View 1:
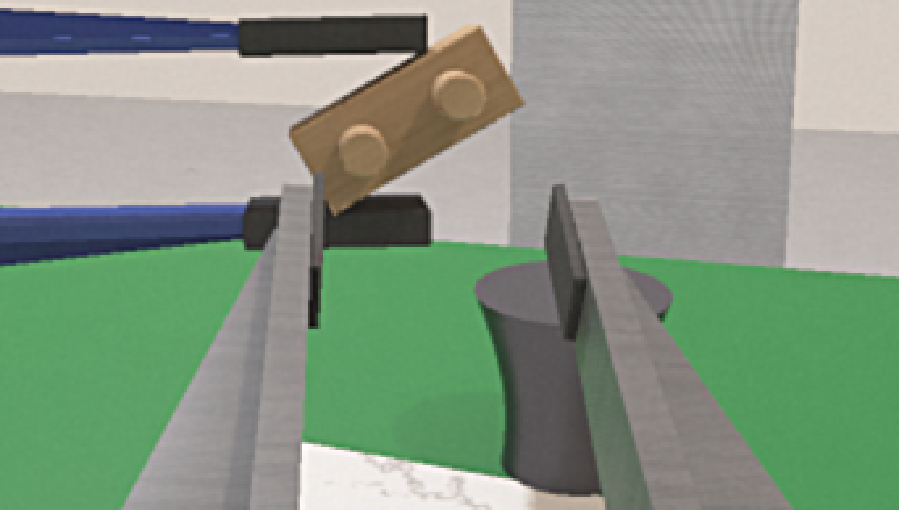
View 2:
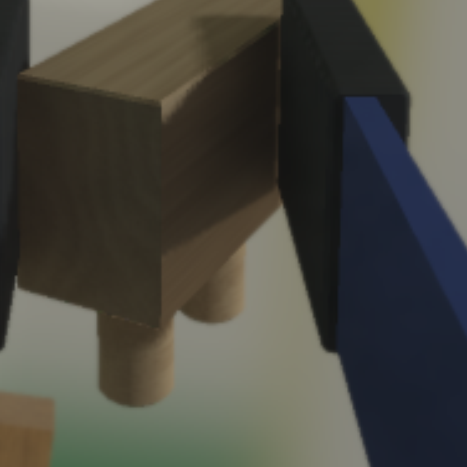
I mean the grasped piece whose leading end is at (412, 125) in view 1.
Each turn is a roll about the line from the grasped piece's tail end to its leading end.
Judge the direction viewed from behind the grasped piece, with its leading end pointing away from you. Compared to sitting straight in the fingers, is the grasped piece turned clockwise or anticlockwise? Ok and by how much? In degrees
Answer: Clockwise, 28.7°
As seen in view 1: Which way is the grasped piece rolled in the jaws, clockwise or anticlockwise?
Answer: Anticlockwise
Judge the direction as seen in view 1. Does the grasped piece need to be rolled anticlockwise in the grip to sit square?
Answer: No
